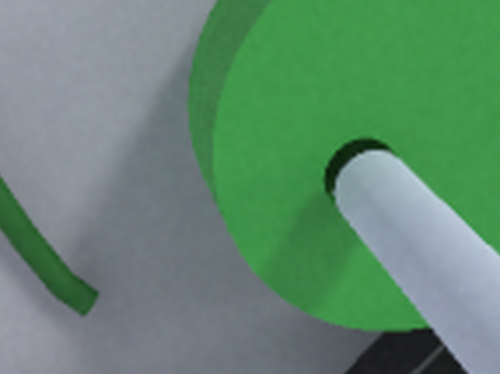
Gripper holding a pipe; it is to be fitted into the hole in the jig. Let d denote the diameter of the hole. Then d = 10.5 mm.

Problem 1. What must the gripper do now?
It's lined up and straight, so push it straight in.

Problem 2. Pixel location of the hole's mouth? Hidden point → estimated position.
[361, 176]

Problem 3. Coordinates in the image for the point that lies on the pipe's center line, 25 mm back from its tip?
[418, 239]

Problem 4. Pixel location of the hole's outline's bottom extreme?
[357, 214]

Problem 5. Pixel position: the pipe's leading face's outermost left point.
[334, 188]

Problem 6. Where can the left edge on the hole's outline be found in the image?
[324, 176]

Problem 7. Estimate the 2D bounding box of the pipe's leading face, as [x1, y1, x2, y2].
[334, 150, 408, 225]

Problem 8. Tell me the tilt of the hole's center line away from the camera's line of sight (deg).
19

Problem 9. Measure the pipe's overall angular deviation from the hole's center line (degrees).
1
